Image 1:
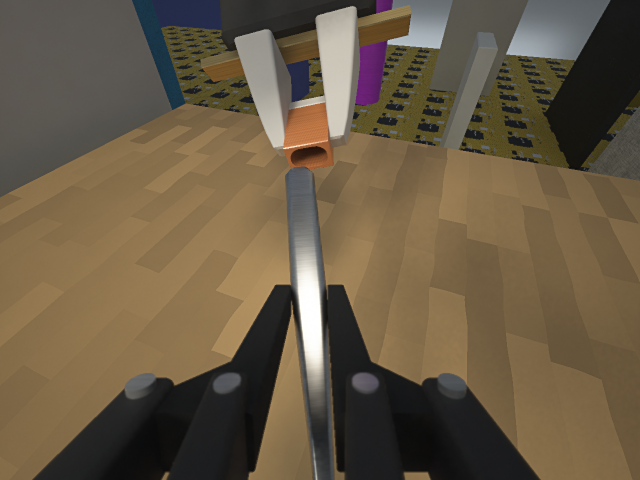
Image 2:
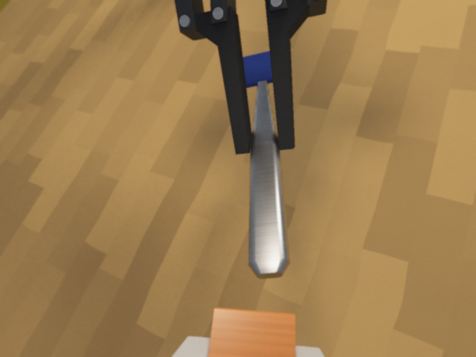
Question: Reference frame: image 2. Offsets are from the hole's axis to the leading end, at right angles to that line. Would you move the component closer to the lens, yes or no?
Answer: No

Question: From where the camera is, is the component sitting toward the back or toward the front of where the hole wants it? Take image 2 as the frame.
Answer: front

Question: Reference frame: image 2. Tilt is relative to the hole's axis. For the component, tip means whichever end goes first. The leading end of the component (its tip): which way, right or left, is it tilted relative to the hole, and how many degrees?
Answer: Right, 4.1°

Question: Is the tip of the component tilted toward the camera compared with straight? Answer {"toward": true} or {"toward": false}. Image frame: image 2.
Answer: {"toward": true}

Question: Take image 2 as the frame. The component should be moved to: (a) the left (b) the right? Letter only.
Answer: a

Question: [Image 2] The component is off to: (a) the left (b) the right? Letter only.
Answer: b

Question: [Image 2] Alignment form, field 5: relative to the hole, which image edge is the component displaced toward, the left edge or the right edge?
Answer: Right edge
